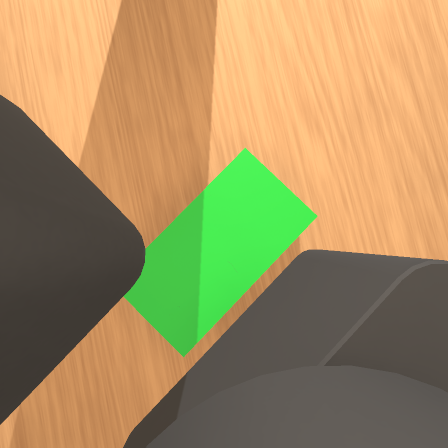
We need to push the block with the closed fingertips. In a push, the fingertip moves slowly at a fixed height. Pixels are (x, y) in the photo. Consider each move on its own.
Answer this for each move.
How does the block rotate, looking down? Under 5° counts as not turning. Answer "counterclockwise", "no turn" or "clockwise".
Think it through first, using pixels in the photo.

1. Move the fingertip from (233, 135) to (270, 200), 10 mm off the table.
Center of mass: (216, 248)
Looking along the push, its line passes 48 mm left of the center of mass.
Pushing on the left turns it clockwise.
Answer: clockwise

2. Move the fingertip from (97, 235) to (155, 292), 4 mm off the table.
Center of mass: (216, 248)
Looking along the push, its line passes 52 mm right of the center of mass.
Pushing on the right turns it counterclockwise.
Answer: counterclockwise

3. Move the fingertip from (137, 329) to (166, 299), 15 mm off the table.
Center of mass: (216, 248)
The line of the push goes through the center of mass.
That leaves almost no lever to turn it.
Answer: no turn

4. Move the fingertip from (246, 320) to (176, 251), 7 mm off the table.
Center of mass: (216, 248)
Looking along the push, its line passes 21 mm left of the center of mass.
Pushing on the left turns it clockwise.
Answer: clockwise

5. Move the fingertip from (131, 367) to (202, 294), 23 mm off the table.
Center of mass: (216, 248)
Looking along the push, its line passes 13 mm right of the center of mass.
Pushing on the right turns it counterclockwise.
Answer: counterclockwise
